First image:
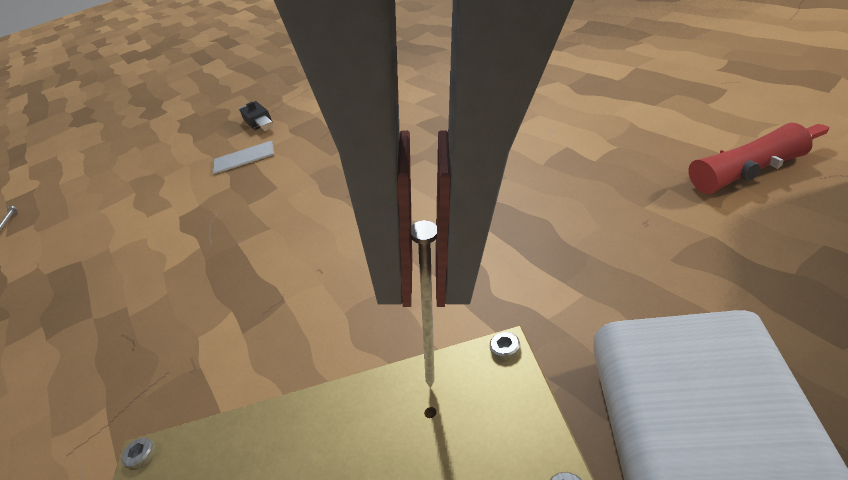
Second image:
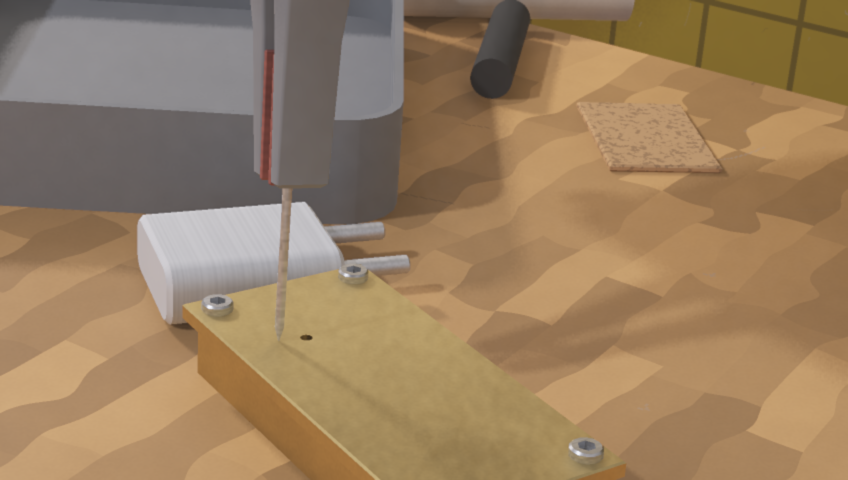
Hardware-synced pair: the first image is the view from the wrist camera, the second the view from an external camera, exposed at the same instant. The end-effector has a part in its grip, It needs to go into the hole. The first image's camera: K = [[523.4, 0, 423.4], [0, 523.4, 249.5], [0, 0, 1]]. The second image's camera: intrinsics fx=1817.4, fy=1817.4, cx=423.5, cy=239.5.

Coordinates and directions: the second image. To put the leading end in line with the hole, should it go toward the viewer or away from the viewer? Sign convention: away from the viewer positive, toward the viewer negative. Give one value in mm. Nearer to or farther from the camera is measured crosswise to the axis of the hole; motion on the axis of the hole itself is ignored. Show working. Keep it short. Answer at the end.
The second image: leading end at (278, 340), hole at (306, 337)
The first image: leading end at (430, 387), hole at (430, 412)
Let g be the gap along the axis, d the offset away from the second image's camera, and s the offset to the right in the second image
s ≈ -5.7 mm
In the second image it looks -0.8 mm out along the axis: 0.88 g + 0.48 d = -0.8
In the first image it looks 1.7 mm across the axis (right is positive): 0.81 d - 0.59 s = 1.7
Solving: g = 0.2 mm, d = -2.1 mm
So: 2.1

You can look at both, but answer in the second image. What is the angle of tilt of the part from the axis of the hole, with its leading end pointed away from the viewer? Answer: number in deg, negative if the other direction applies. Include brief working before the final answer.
If it were straight, the part would be seen about 62° from end-on
It's seen about 72° from end-on
Its top leans 72 - 62 = 10° away from the viewer, so its leading end points toward the viewer
So: -10

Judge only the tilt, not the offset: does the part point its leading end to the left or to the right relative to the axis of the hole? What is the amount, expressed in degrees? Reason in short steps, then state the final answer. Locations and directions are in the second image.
Leading end at (278, 340)
30 mm back along its center line: (286, 199)
If it were straight, that would be at (283, 208)
The difference has a component of 2.7 px to the right
At about 4.98 px/mm, that's 2.7 / 4.98 = 0.5 mm
Its top leans asin(0.5 / 30) = 1° that way, so its leading end points to the left
So: Left, 1 degree
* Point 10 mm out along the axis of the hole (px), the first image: (420, 383)
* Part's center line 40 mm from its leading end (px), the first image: (424, 255)
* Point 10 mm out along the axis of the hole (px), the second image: (308, 294)
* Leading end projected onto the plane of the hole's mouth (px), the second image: (278, 341)
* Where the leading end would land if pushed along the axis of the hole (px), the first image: (430, 387)
